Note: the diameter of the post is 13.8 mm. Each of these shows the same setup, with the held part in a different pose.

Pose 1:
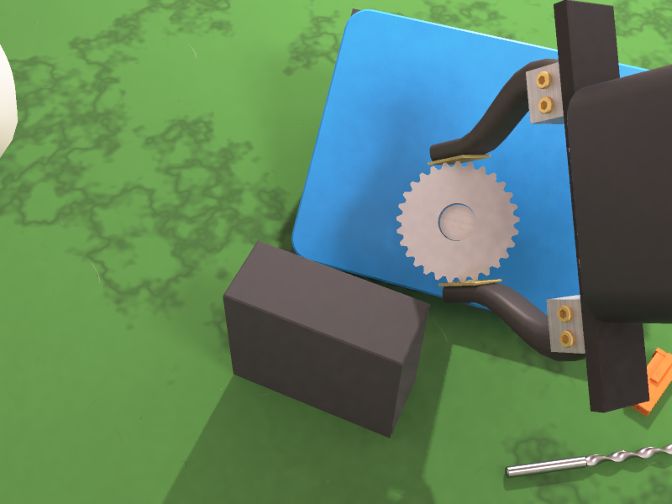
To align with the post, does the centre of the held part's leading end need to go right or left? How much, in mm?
0.0 mm

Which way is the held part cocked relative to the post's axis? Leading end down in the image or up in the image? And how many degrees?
0 deg

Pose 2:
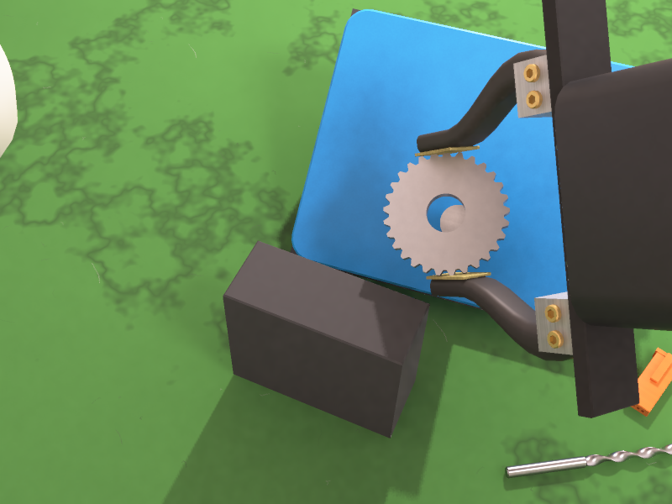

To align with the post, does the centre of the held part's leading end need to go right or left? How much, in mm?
right, 3.8 mm

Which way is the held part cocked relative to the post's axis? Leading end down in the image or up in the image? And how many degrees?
down, 5 deg

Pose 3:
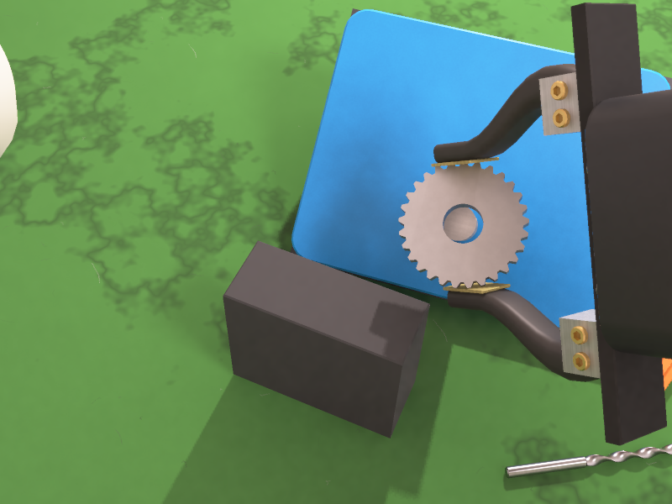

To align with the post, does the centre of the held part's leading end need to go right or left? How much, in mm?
left, 2.8 mm

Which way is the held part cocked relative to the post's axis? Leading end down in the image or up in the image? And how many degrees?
down, 8 deg

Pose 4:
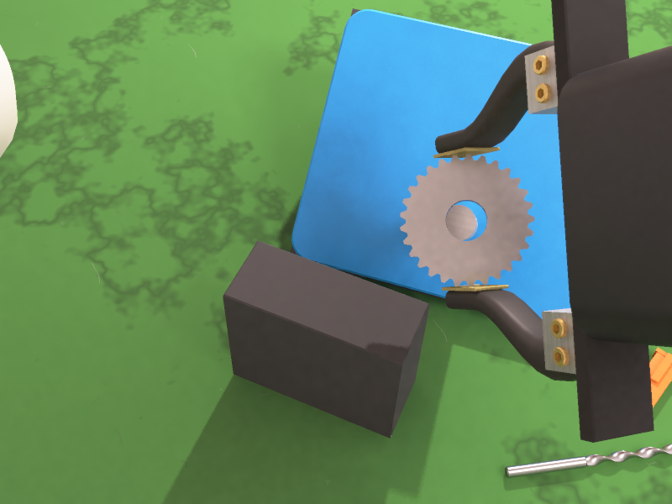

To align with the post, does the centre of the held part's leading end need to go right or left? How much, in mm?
left, 3.9 mm

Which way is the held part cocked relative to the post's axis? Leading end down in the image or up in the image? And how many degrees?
down, 1 deg

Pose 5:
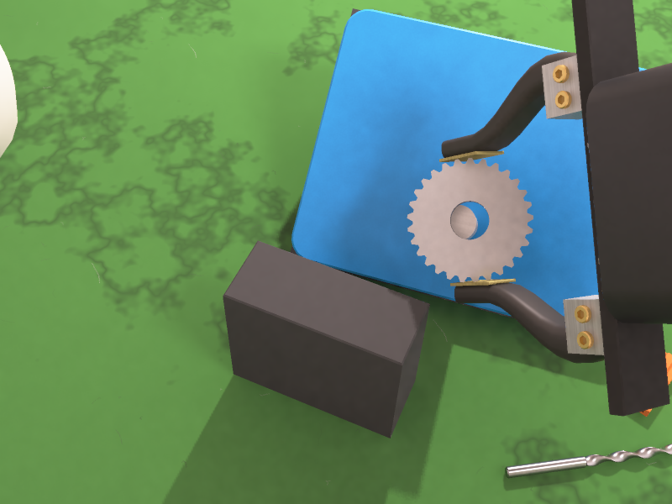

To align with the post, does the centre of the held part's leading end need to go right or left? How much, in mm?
left, 4.7 mm

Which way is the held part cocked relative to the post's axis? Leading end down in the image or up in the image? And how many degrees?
0 deg

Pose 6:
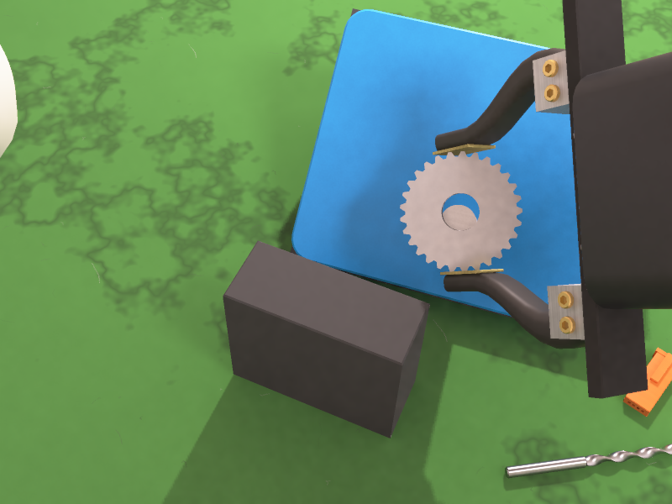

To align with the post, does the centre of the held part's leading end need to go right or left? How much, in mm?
left, 1.1 mm

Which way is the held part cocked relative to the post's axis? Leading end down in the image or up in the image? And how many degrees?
up, 2 deg

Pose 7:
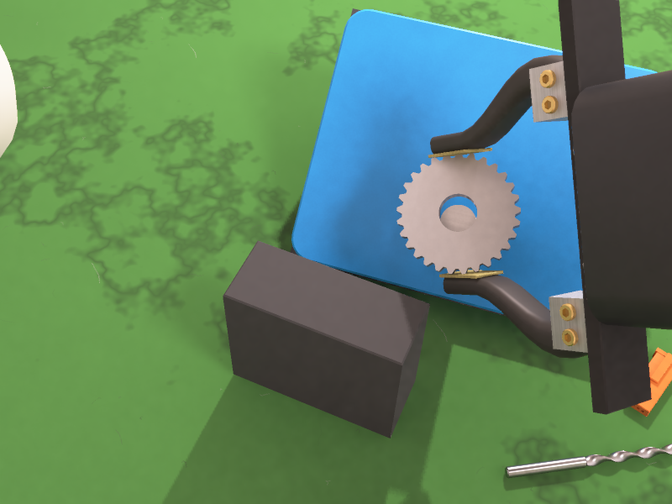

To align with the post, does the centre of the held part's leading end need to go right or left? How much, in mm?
left, 0.5 mm

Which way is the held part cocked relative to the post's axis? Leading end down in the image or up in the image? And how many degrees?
down, 6 deg

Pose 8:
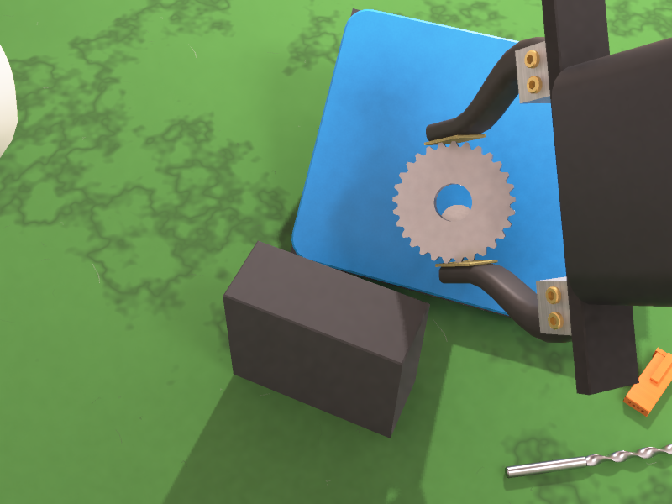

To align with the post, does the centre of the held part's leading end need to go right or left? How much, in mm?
right, 1.1 mm

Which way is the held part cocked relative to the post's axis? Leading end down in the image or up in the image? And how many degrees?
up, 2 deg
